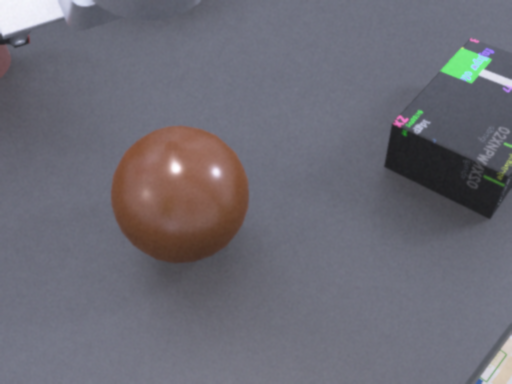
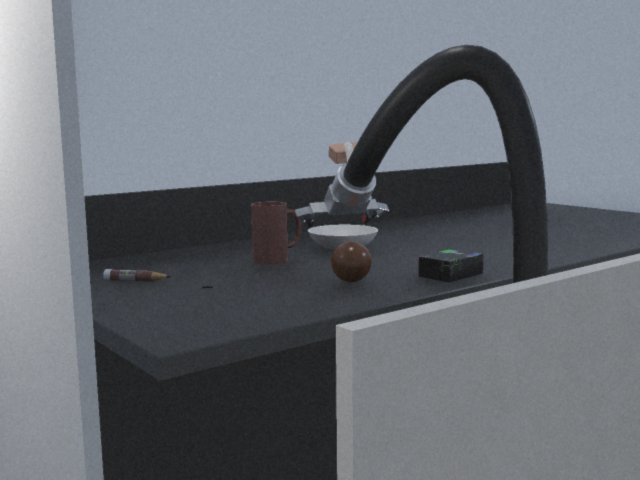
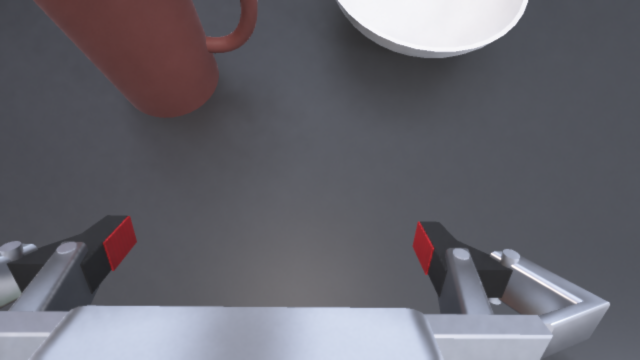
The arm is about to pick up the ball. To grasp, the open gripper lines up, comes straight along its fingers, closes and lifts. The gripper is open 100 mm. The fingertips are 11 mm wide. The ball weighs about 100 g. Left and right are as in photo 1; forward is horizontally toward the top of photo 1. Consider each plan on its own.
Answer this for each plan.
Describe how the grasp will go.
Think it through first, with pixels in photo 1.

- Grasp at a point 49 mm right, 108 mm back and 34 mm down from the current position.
Open fingertips: (100, 240) and (295, 155)
Their height above the table: 52 mm
Way in: clear.
The fingers overlap it by 6 mm from their tips.
They meet a corner or a slope.
That's too steep for friction to hold.
Answer: It slips out as the fingers close.

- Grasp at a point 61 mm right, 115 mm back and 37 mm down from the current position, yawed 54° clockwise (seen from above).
Open fingertips: (134, 179) and (331, 243)
Their height above the table: 50 mm
Way in: a finger hits the ball at (121, 187).
Answer: A finger hits the ball on the way in.

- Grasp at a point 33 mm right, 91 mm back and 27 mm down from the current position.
Open fingertips: (67, 200) and (261, 121)
Their height above the table: 60 mm
Way in: clear.
The fingers overlap it by 15 mm from their tips.
They meet a corner or a slope.
That's too steep for friction to hold.
Answer: It slips out of the fingers as they lift.

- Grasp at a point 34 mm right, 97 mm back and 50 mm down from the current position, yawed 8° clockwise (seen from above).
Open fingertips: (76, 229) and (271, 170)
Their height above the table: 37 mm
Way in: clear.
The fingers overlap it by 29 mm from their tips.
Width at the pads: 67 mm
Once gripped, the pads press on it about 15° from head-on.
Weight: about 100 g
Center of mass: (181, 194)
The pads can hold that.
Answer: It's held firmly, and lifts cleanly.
